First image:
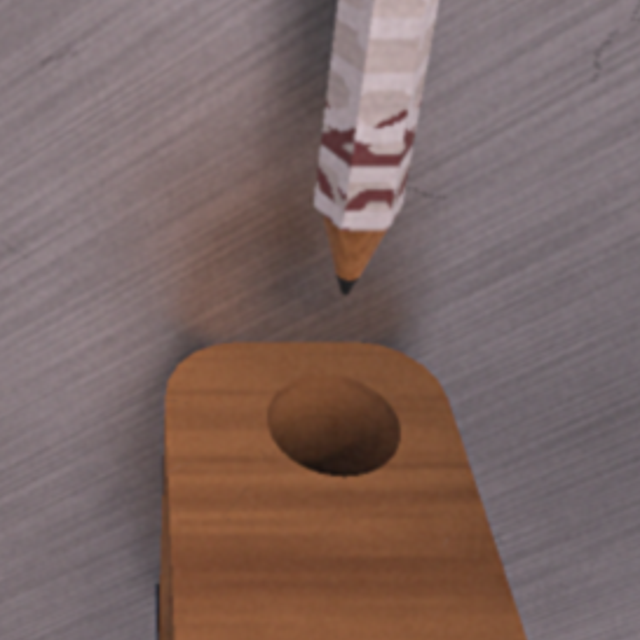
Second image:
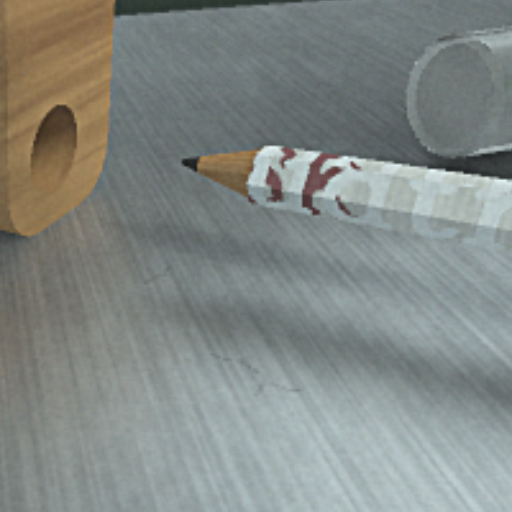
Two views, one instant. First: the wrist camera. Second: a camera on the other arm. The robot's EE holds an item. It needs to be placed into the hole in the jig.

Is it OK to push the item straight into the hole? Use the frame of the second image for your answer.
Yes. It's lined up and straight, so push it straight in.
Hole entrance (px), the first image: [333, 423]
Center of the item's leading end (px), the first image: [344, 292]
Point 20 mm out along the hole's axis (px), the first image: [354, 289]
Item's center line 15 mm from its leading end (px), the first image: [363, 170]
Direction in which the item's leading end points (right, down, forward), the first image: [0.00, 0.83, 0.56]
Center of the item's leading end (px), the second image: [182, 161]
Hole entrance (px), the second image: [54, 150]
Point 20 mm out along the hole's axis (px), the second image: [173, 171]
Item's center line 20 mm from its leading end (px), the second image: [327, 185]
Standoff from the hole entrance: 21 mm
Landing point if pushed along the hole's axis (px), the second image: [58, 141]
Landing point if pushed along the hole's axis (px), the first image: [323, 431]
